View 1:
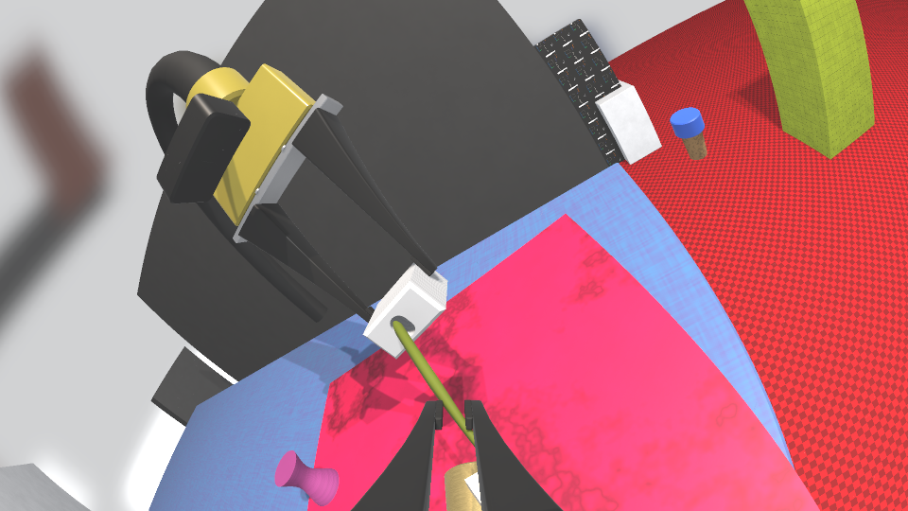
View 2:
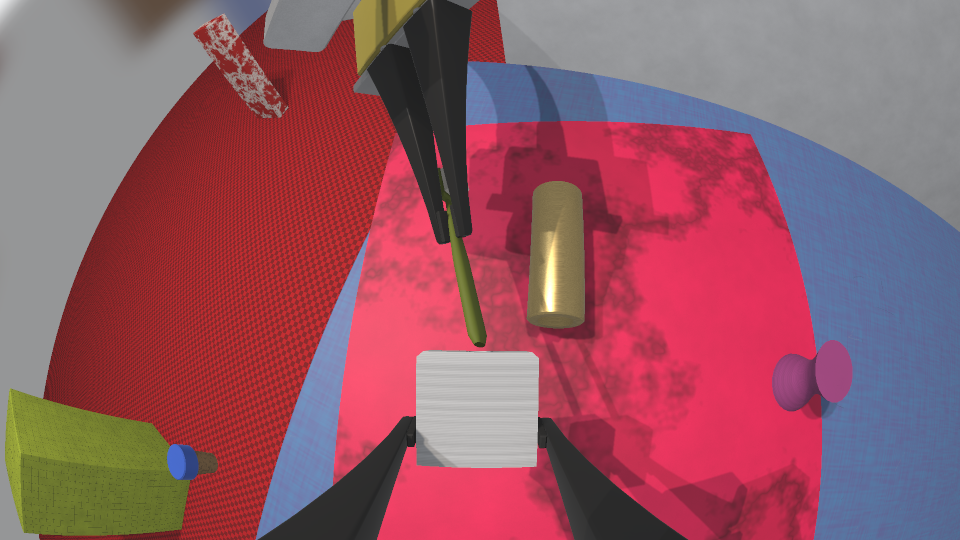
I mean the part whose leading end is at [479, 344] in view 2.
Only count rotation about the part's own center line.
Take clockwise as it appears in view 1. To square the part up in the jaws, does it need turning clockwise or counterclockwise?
Clockwise
